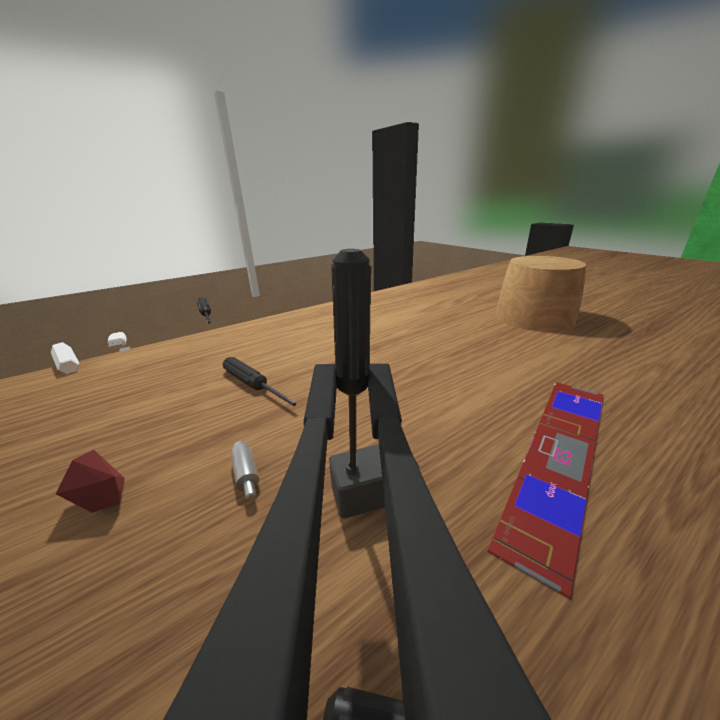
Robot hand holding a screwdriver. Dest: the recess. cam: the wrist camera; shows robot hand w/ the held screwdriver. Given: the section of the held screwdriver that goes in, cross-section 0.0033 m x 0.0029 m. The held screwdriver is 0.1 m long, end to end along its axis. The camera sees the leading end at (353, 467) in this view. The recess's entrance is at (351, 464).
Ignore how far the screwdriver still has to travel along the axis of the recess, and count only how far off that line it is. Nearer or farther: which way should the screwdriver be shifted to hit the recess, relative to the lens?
Farther
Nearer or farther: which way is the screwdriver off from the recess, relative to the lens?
Nearer
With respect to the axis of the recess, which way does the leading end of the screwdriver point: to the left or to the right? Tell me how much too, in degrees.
left, 2 degrees
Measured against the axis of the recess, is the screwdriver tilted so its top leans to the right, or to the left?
right
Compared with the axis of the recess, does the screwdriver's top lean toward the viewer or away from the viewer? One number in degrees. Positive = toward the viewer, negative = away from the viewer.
0
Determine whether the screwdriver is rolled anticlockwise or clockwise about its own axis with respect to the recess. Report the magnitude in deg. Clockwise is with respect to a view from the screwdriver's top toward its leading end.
Unclear from this view: somewhere between 52 degrees clockwise and 7 degrees clockwise. A closer look or another angle would help.
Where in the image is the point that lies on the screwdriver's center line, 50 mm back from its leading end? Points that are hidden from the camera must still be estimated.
(352, 377)
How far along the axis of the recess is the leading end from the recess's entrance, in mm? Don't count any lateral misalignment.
1.1 mm
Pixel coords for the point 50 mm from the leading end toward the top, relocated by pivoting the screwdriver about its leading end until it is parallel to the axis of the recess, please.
(348, 377)
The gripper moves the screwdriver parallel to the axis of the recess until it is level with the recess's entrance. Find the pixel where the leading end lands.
(353, 468)
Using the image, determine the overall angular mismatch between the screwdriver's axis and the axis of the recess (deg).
2 degrees
